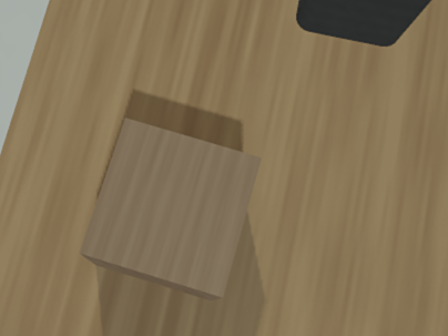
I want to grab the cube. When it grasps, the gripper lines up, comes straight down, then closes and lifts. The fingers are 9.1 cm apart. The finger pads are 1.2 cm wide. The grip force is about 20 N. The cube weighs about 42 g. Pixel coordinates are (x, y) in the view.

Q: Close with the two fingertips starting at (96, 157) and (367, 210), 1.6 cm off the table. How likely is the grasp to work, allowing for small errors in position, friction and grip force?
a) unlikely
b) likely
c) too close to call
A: b
